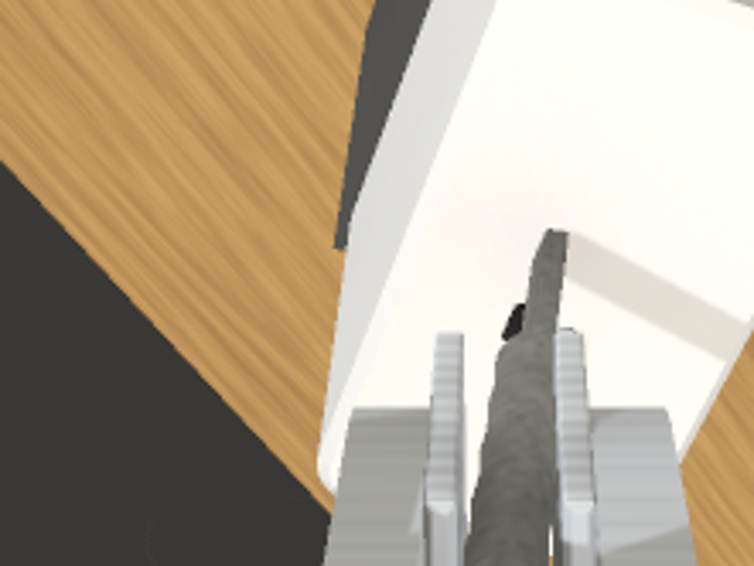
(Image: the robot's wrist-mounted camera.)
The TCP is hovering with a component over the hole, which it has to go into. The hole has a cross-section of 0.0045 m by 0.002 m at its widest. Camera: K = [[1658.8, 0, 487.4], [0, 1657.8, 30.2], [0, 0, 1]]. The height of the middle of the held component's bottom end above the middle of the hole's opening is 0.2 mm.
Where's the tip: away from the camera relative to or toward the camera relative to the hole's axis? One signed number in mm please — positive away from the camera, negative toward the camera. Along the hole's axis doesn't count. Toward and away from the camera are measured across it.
-7.5

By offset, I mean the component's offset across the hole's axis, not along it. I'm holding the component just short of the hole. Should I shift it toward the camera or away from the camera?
I should shift it away from the camera.

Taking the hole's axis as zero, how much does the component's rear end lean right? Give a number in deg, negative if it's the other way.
-6

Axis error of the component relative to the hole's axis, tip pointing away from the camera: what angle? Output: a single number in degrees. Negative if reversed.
+2

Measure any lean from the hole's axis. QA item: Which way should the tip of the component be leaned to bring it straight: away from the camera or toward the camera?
The tip should be leaned 2° toward the camera.
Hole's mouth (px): (520, 324)
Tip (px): (549, 248)
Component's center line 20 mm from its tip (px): (524, 426)
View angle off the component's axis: 35 degrees
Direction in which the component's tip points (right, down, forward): [0.11, -0.46, 0.88]
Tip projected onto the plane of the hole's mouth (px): (549, 246)
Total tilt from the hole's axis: 6 degrees
